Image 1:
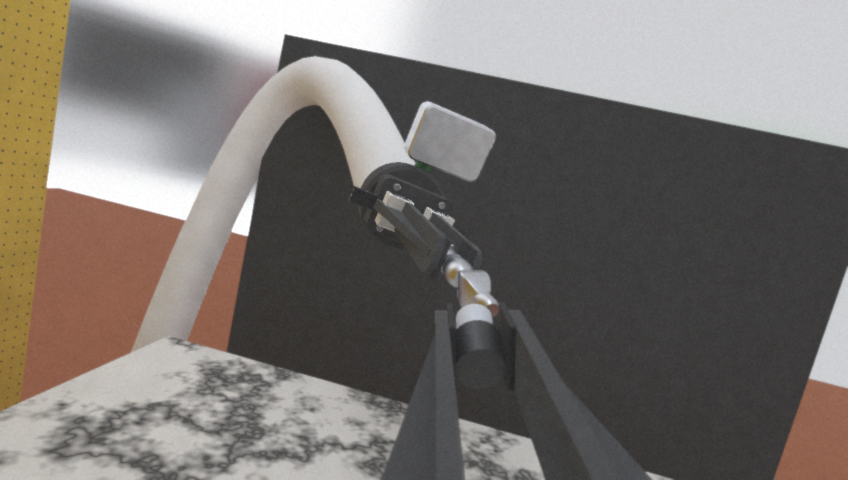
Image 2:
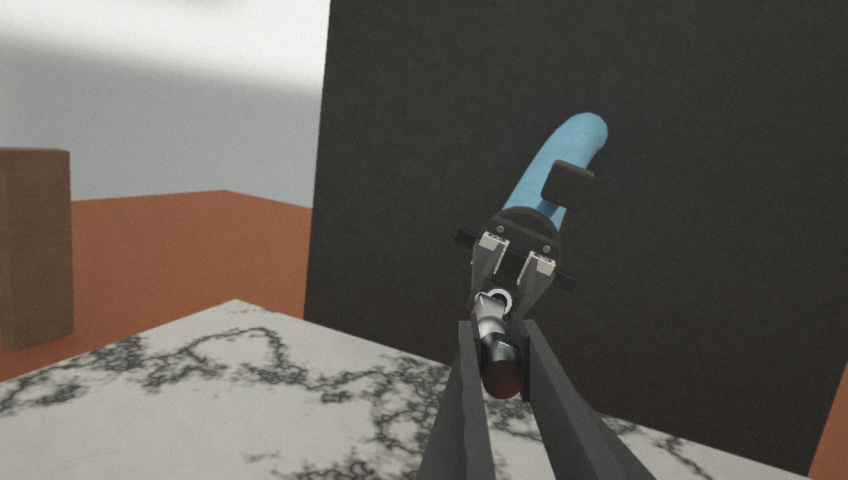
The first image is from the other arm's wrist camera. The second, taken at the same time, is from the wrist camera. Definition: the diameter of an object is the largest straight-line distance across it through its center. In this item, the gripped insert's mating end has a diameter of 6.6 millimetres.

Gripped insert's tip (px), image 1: (492, 310)
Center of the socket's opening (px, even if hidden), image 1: (473, 317)
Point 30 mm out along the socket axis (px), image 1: (467, 269)
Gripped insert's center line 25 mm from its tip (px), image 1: (471, 287)
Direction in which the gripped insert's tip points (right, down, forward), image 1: [0.18, 0.22, -0.96]
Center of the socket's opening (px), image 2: (498, 302)
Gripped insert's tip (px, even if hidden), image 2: (481, 298)
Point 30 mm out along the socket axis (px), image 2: (500, 299)
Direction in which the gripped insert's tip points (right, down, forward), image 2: [0.04, -0.16, 0.99]
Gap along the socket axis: 6 mm
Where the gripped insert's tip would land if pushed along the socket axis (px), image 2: (482, 299)
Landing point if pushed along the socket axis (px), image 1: (494, 321)

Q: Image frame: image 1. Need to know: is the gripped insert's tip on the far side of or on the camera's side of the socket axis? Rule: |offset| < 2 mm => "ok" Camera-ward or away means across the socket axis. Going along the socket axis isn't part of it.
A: Far side

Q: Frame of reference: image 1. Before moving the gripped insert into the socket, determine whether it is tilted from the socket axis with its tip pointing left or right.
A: Right

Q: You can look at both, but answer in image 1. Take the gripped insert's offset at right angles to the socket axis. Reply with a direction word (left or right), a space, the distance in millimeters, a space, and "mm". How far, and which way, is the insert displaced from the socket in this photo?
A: right 6 mm

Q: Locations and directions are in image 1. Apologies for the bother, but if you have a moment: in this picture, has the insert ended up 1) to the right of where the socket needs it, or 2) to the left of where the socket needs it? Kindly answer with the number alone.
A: 1

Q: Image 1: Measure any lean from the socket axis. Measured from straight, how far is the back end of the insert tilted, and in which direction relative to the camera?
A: 13°, away from the camera

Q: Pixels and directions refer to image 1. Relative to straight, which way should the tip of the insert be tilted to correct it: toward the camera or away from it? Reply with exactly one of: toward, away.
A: away
